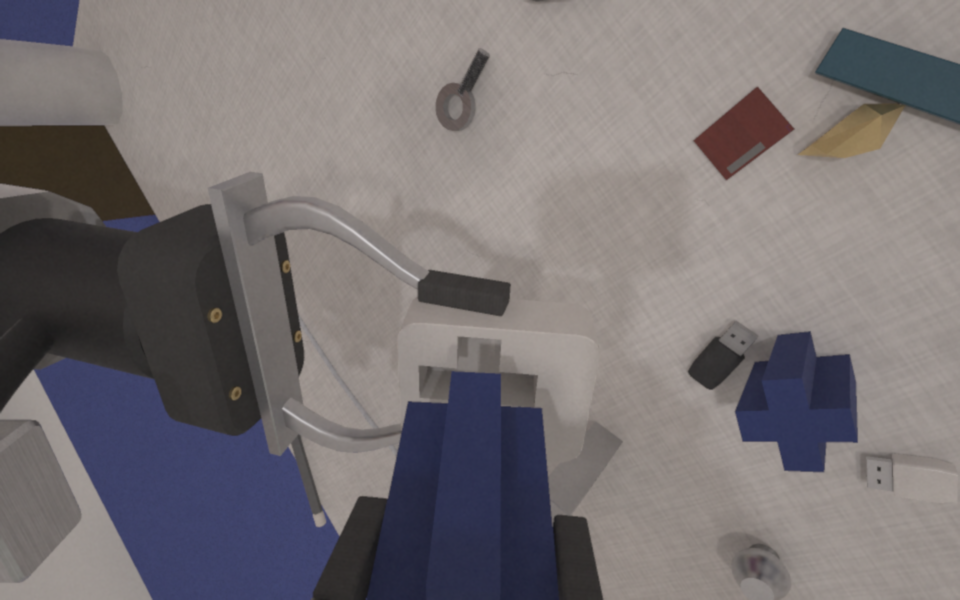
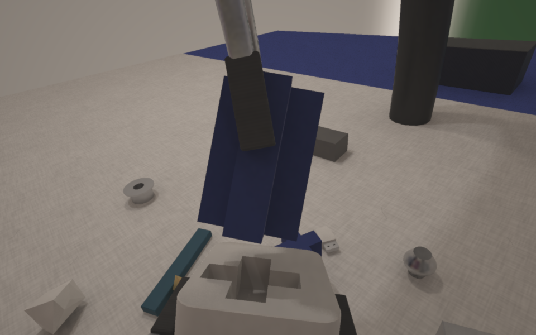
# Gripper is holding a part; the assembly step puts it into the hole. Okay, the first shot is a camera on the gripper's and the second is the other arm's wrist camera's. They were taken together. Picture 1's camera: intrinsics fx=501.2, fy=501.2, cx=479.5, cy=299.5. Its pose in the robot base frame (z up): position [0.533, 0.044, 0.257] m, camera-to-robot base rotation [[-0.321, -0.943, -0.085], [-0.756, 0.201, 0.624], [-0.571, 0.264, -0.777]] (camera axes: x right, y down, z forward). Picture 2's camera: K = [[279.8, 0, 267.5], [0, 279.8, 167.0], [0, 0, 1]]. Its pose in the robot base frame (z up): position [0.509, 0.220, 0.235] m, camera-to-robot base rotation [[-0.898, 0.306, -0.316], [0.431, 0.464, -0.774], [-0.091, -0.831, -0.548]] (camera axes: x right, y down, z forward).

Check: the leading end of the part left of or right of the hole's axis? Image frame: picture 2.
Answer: left

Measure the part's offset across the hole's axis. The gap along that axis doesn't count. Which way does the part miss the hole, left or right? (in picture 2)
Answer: left

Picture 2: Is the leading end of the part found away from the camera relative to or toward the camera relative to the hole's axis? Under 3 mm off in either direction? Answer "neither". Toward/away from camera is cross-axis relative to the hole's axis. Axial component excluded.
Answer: neither

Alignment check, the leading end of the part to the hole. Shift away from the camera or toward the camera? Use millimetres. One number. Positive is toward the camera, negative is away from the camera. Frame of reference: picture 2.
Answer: 0.9

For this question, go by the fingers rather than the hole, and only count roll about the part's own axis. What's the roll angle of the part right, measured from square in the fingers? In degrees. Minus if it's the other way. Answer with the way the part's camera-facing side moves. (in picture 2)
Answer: 0

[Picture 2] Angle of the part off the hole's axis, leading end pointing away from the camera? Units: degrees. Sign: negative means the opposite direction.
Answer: -2

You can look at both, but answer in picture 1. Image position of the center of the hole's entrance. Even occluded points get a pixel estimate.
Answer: (477, 386)

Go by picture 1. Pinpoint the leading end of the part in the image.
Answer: (474, 420)

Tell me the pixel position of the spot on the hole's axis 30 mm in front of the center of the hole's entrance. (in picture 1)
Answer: (467, 457)

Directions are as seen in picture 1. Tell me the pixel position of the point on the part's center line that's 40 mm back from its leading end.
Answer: (466, 558)

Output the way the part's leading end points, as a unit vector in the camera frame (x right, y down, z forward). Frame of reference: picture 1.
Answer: [0.04, -0.58, 0.82]

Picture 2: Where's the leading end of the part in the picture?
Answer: (248, 227)

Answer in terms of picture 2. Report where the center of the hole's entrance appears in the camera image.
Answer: (252, 275)

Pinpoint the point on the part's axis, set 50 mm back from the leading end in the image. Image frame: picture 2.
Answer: (271, 102)

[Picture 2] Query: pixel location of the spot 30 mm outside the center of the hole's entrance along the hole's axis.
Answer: (258, 200)

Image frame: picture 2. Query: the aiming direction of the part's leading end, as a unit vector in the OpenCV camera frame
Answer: [-0.18, 0.98, 0.01]

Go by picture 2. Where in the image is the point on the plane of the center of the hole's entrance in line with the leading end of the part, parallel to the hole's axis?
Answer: (244, 273)

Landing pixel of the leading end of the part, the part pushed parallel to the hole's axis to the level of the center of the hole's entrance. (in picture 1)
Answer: (479, 379)

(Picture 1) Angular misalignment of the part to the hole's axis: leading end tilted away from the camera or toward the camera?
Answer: toward

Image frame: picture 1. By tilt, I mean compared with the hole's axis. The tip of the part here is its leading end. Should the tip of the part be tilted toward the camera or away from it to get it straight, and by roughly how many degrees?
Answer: Away from the camera, 5°
